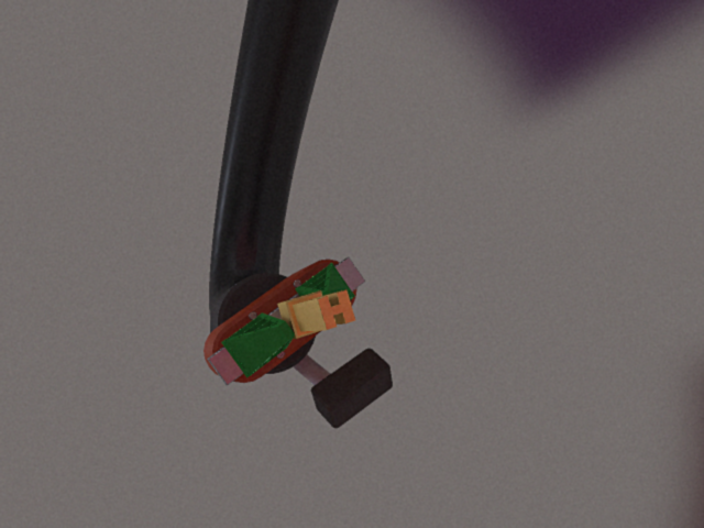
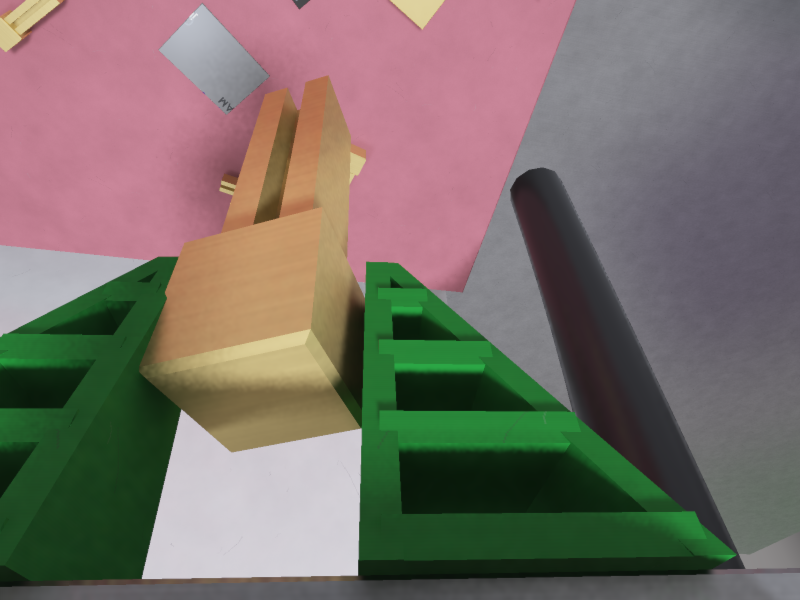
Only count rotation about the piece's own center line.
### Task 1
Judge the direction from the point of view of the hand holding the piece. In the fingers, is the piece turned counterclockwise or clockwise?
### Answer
Counterclockwise
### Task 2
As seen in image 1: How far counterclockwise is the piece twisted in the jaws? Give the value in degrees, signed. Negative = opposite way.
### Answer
-19
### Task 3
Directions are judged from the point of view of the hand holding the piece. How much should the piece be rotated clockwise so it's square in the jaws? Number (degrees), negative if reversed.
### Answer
19
